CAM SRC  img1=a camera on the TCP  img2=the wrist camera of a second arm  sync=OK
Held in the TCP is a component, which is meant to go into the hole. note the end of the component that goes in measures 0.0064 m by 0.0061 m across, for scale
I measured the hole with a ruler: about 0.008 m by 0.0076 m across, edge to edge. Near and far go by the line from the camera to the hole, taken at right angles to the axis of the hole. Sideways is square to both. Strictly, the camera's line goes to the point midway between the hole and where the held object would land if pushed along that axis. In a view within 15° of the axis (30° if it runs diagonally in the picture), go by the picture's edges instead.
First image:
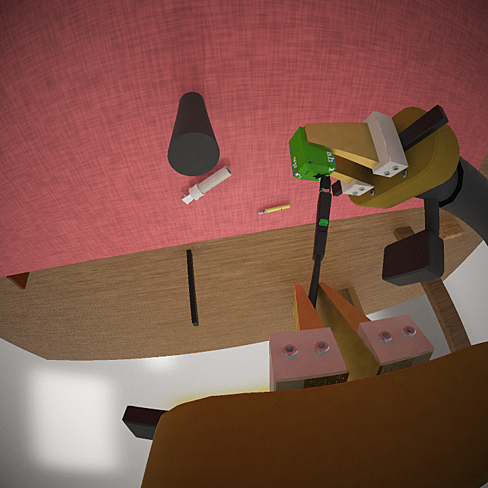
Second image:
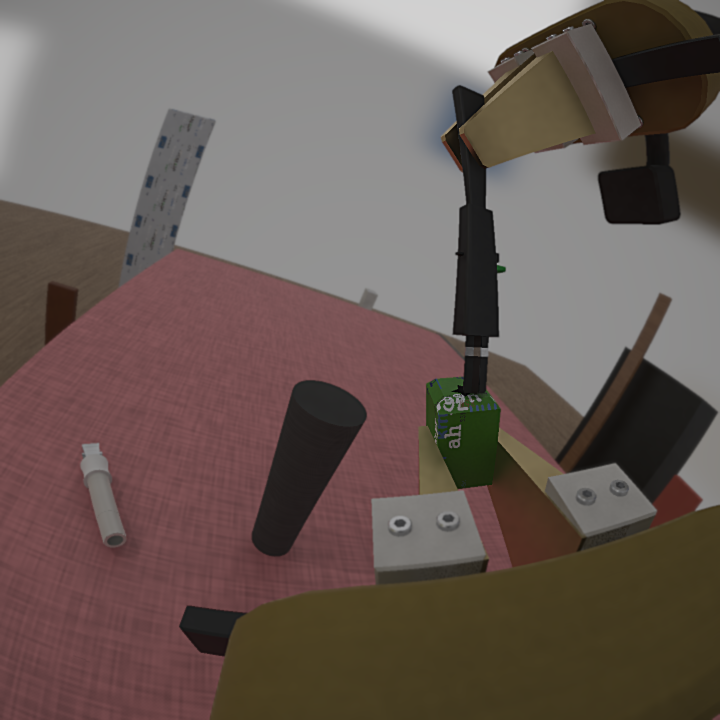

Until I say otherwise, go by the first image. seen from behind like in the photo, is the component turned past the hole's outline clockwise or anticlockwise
anticlockwise
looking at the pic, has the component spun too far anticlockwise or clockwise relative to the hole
anticlockwise
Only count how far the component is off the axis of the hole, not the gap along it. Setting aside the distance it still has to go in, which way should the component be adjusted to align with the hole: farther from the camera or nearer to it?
Nearer
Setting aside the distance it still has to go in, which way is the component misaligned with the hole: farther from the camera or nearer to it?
Farther
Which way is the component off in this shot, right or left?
It's off to the right.
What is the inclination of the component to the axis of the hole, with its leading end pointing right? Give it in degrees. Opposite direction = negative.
11
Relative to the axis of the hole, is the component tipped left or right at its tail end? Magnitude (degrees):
left, 11°
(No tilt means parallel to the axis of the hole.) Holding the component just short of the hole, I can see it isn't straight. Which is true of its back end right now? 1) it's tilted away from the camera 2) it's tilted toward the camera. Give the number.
2
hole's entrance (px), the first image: (319, 176)
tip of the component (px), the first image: (326, 178)
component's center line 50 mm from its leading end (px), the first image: (317, 260)
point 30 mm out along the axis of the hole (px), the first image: (325, 227)
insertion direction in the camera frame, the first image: [-0.03, -0.98, 0.20]
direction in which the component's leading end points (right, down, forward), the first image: [0.23, -0.90, 0.36]
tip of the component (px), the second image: (473, 392)
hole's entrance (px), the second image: (465, 390)
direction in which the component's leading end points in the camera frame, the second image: [-0.04, 1.00, 0.03]
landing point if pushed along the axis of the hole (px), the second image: (473, 396)
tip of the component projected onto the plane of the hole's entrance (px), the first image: (325, 176)
